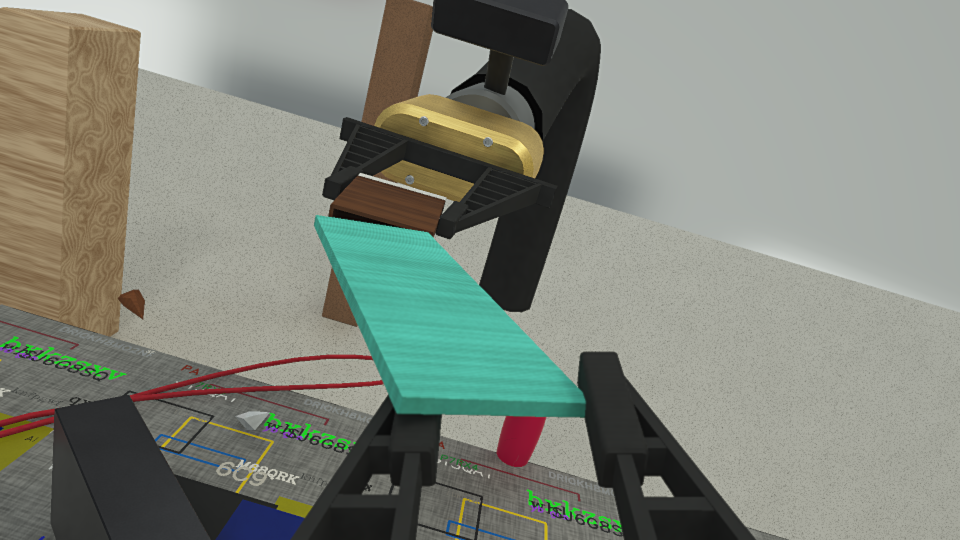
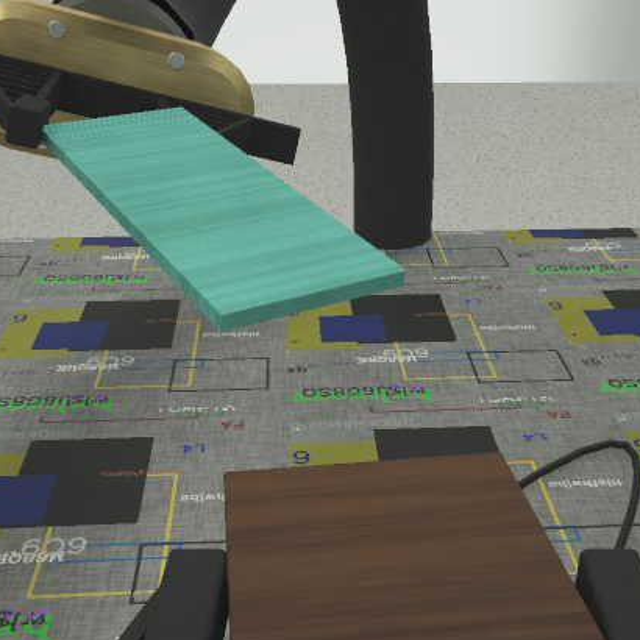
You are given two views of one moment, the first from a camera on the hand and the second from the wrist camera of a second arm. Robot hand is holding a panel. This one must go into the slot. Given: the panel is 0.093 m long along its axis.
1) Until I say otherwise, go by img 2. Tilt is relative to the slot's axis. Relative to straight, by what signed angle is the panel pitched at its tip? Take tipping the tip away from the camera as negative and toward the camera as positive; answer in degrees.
-13.5°
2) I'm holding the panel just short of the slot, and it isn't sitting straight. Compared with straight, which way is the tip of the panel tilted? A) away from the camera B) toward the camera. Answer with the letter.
A
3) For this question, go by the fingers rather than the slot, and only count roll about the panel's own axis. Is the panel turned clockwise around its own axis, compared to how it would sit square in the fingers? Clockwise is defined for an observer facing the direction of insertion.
Yes
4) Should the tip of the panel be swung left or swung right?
It should be swung left.
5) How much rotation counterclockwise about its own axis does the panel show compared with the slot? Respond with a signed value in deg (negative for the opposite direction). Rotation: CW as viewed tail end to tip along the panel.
-0.3
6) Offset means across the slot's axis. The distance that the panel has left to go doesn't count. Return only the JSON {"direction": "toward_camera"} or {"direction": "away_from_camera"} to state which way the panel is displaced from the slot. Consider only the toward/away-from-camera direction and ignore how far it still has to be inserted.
{"direction": "toward_camera"}
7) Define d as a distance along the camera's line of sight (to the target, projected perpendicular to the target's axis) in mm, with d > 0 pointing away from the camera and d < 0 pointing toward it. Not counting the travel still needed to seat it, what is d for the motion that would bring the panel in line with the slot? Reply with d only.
12.7
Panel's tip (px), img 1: [372, 228]
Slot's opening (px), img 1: [380, 226]
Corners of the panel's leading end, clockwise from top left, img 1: [315, 214], [427, 232], [425, 241], [313, 225]
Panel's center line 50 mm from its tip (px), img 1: [422, 298]
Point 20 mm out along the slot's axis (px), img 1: [367, 248]
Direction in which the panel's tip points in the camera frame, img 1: [-0.36, -0.35, 0.86]
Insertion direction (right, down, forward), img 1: [0.05, -0.39, 0.92]
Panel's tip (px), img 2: [317, 299]
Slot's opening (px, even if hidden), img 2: [365, 483]
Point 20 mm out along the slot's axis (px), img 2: [345, 413]
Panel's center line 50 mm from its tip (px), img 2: [189, 188]
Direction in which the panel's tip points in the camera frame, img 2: [0.52, 0.51, -0.69]
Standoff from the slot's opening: 34.2 mm
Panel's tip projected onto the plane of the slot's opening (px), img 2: [347, 398]
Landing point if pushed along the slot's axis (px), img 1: [394, 194]
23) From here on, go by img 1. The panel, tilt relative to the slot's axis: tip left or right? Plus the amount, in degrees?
Left, 24.3°
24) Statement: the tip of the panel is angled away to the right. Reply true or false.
false
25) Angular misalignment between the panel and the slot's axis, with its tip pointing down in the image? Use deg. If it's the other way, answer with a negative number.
1.0
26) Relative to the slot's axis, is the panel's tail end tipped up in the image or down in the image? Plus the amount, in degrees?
Up, 1.0°
